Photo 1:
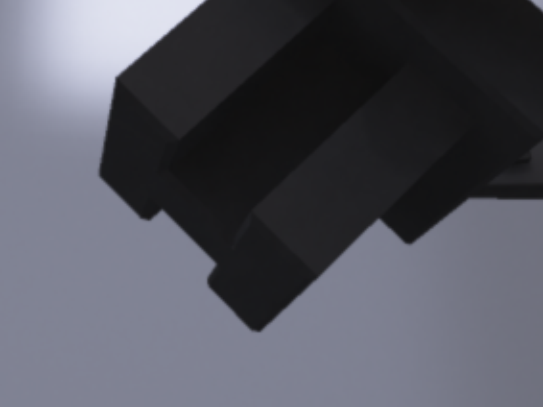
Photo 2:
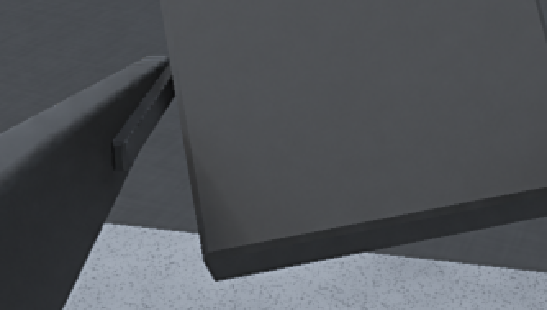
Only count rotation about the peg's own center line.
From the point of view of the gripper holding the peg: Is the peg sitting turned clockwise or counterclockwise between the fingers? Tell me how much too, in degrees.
counterclockwise, 14°
